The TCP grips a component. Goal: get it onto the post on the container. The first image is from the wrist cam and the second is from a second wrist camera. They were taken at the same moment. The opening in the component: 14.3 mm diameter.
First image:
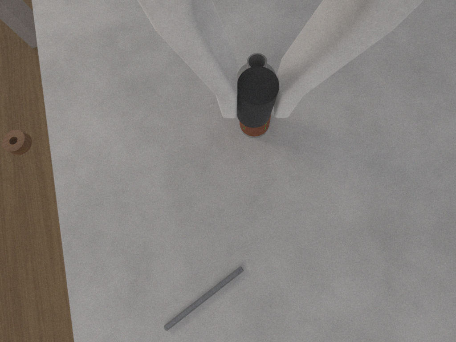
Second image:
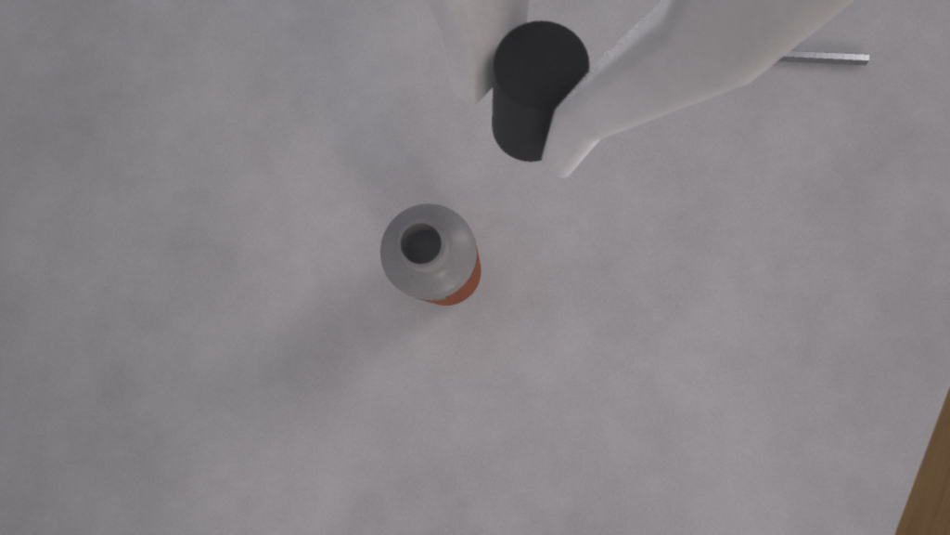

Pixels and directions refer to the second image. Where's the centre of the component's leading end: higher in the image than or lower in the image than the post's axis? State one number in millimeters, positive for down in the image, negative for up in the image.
-27
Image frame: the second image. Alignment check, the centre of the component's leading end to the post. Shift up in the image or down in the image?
down
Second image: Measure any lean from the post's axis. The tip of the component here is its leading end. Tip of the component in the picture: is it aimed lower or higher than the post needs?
lower
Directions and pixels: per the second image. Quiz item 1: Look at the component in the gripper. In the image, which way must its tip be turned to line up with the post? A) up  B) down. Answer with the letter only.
A
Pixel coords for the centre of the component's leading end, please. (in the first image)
(253, 111)
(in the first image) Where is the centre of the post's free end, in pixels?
(256, 61)
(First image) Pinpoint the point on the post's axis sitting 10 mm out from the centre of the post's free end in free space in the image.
(257, 50)
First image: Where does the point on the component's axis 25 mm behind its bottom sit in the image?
(257, 89)
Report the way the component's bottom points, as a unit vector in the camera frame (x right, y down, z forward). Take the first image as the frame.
[0.02, 0.18, 0.98]
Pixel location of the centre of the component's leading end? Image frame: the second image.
(530, 125)
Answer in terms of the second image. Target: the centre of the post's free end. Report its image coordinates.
(420, 243)
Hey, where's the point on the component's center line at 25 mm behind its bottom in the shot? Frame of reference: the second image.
(539, 74)
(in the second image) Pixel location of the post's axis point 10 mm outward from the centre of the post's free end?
(416, 238)
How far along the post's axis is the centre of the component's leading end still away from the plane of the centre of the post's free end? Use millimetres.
9 mm
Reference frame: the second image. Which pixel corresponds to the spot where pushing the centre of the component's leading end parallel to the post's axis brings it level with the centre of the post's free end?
(528, 136)
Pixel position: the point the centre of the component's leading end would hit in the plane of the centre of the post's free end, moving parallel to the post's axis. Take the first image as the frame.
(253, 119)
